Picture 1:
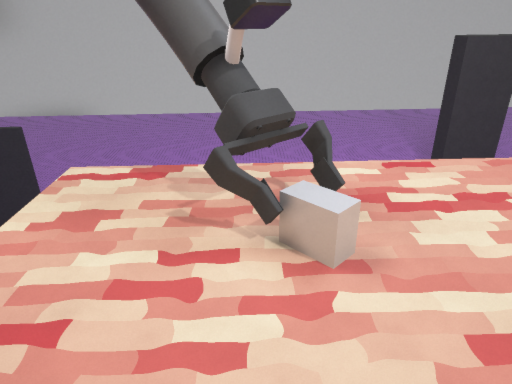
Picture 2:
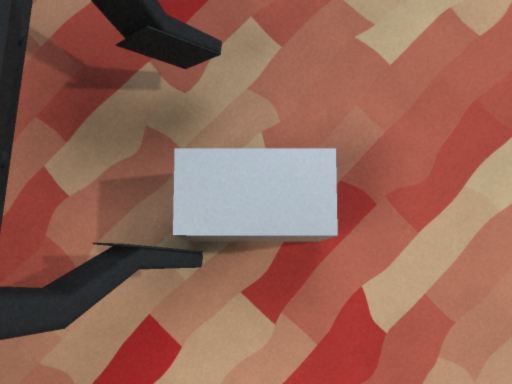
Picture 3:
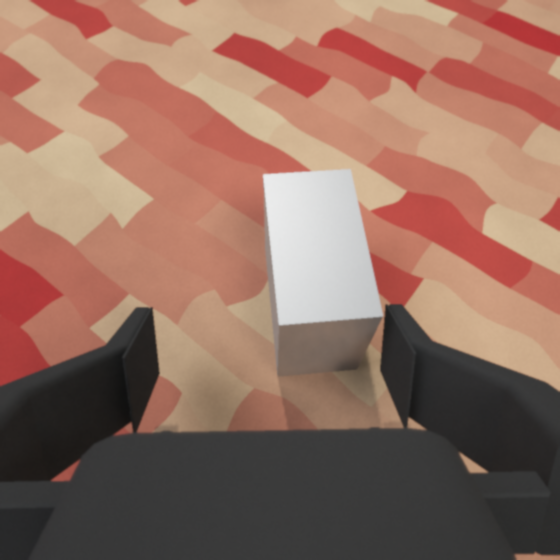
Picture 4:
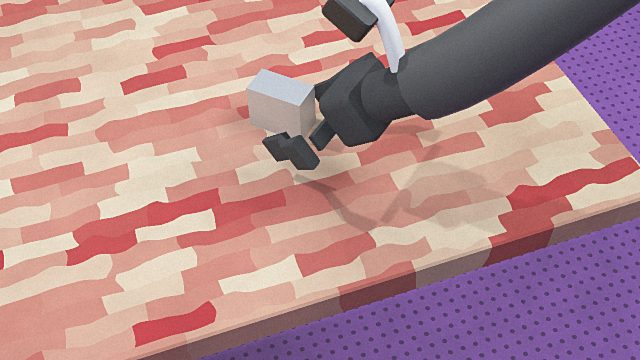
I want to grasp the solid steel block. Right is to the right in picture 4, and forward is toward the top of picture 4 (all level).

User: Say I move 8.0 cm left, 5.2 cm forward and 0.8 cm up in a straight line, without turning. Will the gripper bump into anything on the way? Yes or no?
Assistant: No
